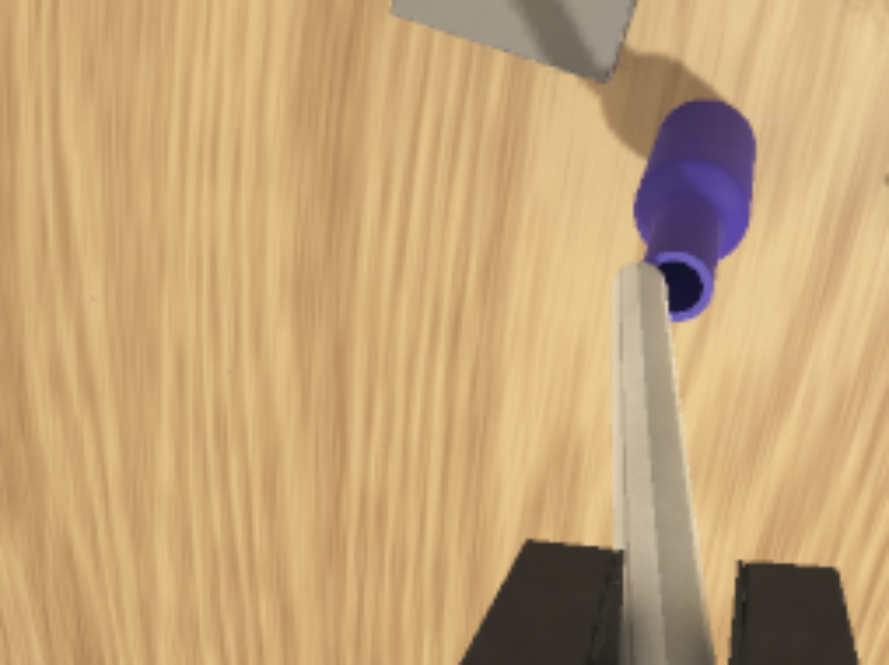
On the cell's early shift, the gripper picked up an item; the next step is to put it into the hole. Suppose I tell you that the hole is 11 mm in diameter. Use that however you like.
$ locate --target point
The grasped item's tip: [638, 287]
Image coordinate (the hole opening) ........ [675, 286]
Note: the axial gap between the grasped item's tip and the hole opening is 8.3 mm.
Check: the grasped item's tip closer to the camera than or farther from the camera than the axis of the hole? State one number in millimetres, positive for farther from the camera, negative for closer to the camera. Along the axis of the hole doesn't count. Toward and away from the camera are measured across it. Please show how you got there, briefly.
Tip at [638, 287], hole at [675, 286]
Gap along the axis ≈ 8.3 mm
Pushed straight in, it lands at [643, 270]
Its miss has a component of 8.1 px closer to the camera
Scale that way ≈ 4.69 px/mm
Offset = 8.1 / 4.69 = 1.7 mm
Answer: -1.7
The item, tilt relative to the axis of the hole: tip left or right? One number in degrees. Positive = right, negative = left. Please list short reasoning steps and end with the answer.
Tip at [638, 287]
50 mm back along its center line: [645, 401]
If it were straight, that would be at [601, 419]
The difference has a component of 38.7 px right
At about 6.62 px/mm, that's 38.7 / 6.62 = 5.8 mm
Its back end leans asin(5.8 / 50) = 7° that way, so its tip points left
Answer: -7
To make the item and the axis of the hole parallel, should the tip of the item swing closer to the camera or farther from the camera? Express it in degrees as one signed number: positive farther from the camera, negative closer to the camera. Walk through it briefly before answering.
If it were straight, the item would be seen about 25° from end-on
It's seen about 20° from end-on
Its back end leans 25 - 20 = 5° closer to the camera, so its tip points farther from the camera
Answer: -5
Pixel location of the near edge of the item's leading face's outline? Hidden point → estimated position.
[644, 262]
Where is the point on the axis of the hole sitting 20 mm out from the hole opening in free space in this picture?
[665, 331]
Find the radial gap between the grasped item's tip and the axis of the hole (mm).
7.0 mm
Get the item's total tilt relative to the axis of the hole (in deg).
9 degrees
